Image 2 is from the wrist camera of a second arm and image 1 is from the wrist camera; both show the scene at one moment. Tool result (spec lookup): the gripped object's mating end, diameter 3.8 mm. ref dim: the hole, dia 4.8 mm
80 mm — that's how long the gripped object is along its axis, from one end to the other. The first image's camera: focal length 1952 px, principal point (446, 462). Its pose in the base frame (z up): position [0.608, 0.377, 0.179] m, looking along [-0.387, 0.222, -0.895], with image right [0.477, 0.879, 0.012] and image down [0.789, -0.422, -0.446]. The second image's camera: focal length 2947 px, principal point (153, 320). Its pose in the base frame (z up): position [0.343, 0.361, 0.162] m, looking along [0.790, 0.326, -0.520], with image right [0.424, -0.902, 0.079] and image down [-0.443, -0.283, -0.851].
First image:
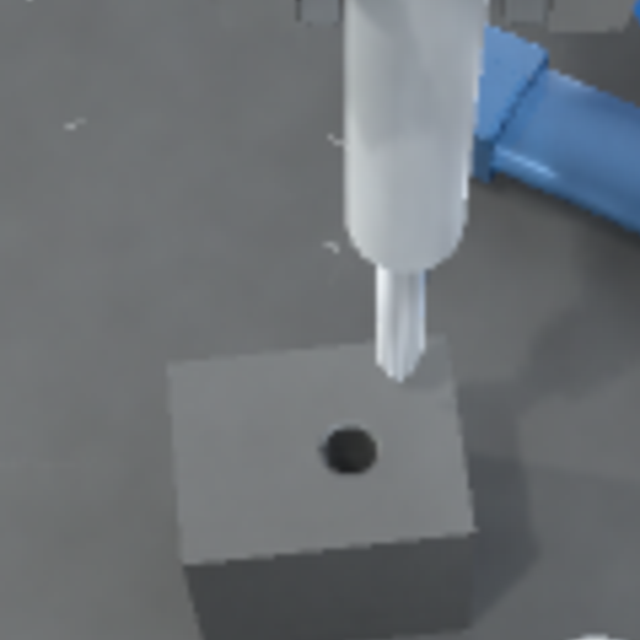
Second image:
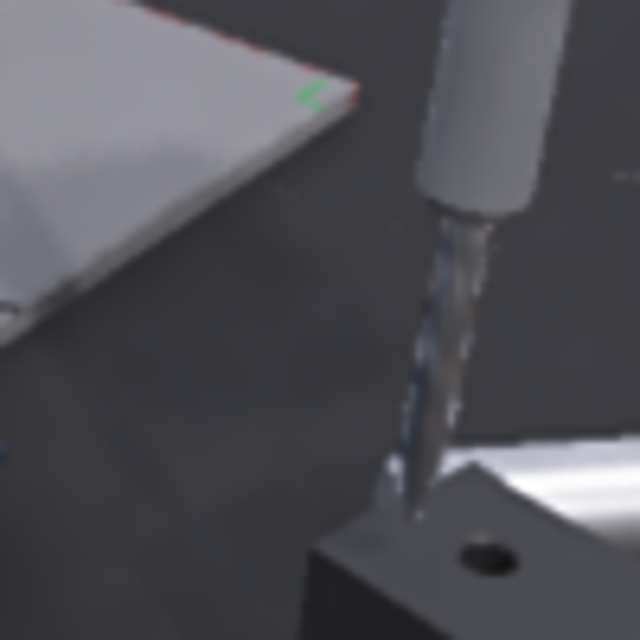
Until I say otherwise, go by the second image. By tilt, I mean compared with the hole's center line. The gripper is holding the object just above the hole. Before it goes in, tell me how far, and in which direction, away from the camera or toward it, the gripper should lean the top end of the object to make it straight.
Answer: 4.7 degrees, toward the camera
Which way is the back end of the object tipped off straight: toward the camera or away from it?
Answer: The back end is tipped away from the camera.
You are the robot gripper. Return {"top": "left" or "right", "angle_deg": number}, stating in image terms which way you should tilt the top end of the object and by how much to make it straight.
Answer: {"top": "left", "angle_deg": 1.9}
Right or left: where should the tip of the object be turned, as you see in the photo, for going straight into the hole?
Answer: right
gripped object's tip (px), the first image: (397, 381)
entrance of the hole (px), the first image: (350, 448)
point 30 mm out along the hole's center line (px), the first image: (337, 269)
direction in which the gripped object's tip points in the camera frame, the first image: [-0.04, 0.37, 0.93]
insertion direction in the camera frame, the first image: [-0.01, 0.45, 0.90]
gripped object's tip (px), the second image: (409, 520)
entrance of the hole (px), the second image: (488, 555)
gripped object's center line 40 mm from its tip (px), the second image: (498, 64)
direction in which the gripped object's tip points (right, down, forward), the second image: [-0.13, 0.88, 0.45]
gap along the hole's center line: 2.8 mm
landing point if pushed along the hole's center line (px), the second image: (405, 548)
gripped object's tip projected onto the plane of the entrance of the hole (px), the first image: (397, 395)
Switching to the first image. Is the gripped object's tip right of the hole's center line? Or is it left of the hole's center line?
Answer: right
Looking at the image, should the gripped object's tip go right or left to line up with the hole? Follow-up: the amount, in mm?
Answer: left, 4.5 mm
